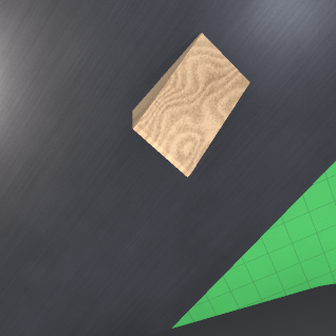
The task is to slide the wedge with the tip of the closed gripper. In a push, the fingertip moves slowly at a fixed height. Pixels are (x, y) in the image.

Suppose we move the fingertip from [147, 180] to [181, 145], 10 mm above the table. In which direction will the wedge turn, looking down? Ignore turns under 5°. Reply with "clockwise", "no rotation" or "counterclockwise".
counterclockwise
